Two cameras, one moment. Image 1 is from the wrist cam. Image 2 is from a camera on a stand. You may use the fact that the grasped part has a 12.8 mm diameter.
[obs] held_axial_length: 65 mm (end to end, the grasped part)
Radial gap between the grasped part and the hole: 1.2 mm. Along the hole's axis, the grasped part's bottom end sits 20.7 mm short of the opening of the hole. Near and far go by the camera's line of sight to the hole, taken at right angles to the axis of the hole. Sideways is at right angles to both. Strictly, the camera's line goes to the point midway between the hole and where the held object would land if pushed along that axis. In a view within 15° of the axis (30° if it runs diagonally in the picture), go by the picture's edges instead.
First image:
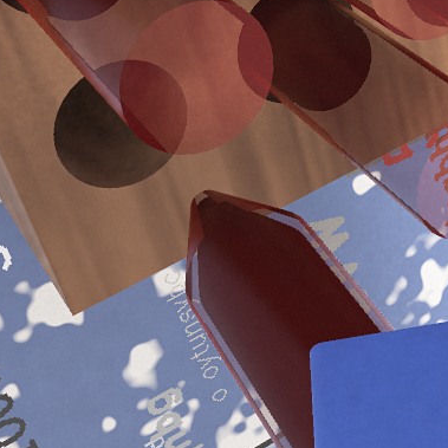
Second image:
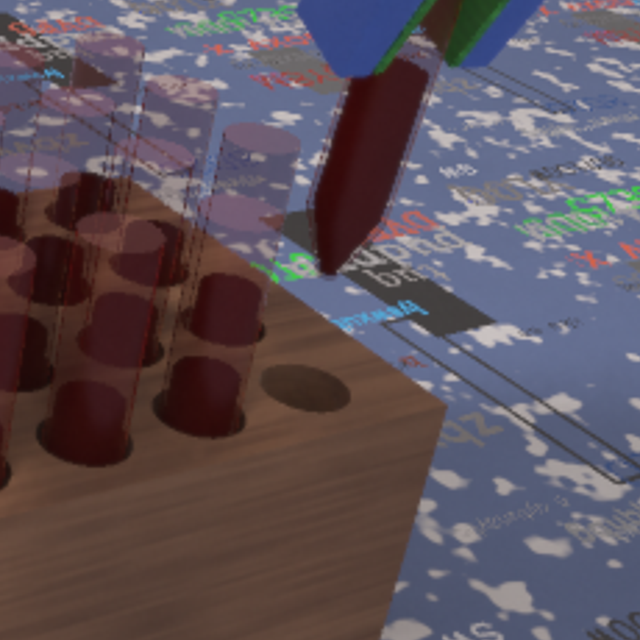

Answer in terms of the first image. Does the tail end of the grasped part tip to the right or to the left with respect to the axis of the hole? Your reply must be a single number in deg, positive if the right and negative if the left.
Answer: -4
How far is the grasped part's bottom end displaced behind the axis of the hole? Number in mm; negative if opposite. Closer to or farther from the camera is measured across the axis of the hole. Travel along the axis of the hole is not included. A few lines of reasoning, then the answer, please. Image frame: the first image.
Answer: The first image: tip at [206, 204], hole at [122, 125]
The second image: tip at [325, 275], hole at [304, 387]
Let g be the gap along the axis, d the offset away from the first image's camera, and s the offset to the right in the first image
s ≈ 1.0 mm
In the first image it looks 10.9 mm out along the axis: 0.53 g + 0.85 d - 0.01 s = 10.9
In the second image it looks 18.2 mm out along the axis: 0.87 g + 0.44 d + 0.21 s = 18.2
Solving: g = 20.7 mm, d = -0.1 mm
=> -0.1
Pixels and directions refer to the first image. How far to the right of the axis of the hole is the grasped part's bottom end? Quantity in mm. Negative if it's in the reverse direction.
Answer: +1.0
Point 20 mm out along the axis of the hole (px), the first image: [195, 209]
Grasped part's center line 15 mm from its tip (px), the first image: [268, 292]
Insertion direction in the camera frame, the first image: [-0.50, -0.41, 0.77]
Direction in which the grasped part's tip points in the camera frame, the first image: [-0.45, -0.46, 0.76]
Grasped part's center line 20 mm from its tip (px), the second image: [361, 165]
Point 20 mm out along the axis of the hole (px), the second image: [330, 281]
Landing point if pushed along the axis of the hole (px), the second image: [299, 385]
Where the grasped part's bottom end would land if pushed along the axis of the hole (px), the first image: [129, 118]
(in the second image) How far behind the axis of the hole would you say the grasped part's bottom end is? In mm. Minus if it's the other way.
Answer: +0.3
